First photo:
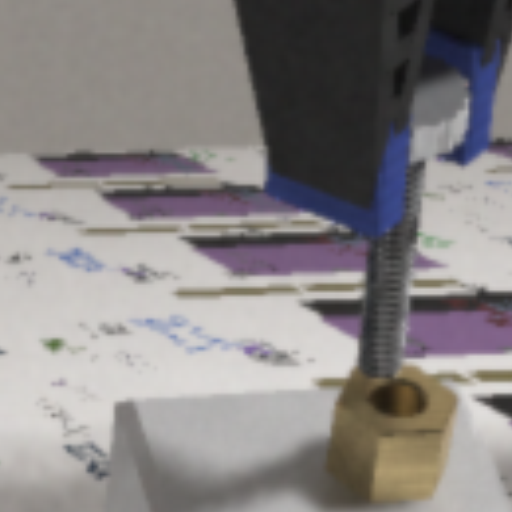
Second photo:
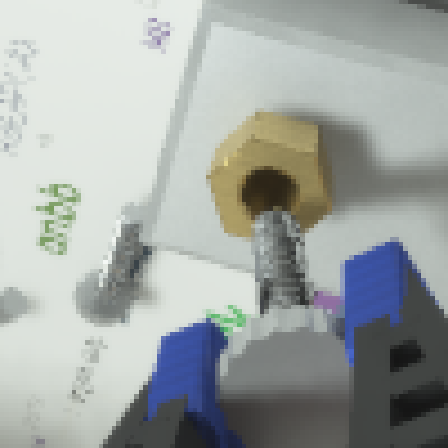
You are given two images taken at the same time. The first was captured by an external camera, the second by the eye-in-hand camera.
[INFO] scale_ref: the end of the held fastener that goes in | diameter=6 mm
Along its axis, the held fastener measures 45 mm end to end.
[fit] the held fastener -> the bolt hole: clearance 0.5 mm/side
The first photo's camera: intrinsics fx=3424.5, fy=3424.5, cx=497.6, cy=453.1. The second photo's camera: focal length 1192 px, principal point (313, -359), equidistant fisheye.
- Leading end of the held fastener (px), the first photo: (379, 365)
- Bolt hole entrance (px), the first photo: (397, 397)
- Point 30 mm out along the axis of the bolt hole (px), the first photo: (429, 201)
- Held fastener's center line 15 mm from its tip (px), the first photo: (388, 278)
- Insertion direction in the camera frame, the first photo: [-0.15, 0.78, 0.61]
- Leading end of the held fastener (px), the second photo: (276, 229)
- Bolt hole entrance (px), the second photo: (269, 195)
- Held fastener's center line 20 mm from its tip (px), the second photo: (284, 290)
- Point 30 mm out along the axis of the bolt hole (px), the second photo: (249, 306)
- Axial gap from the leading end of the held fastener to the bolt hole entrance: 2.8 mm
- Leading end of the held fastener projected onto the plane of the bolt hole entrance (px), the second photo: (277, 220)
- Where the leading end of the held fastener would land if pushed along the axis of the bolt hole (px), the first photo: (376, 383)

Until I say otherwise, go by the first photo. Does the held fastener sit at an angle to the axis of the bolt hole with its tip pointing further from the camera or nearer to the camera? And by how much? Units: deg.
7 deg further

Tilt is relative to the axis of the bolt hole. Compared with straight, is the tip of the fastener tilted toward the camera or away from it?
The tip is tilted 7° away from the camera.

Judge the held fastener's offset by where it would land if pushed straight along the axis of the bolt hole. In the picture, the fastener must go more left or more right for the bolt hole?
More right

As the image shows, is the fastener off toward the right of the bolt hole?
No

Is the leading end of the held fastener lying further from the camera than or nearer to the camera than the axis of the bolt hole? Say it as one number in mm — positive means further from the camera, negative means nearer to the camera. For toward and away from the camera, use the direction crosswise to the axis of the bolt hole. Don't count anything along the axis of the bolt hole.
2.2

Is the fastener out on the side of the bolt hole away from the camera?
Yes
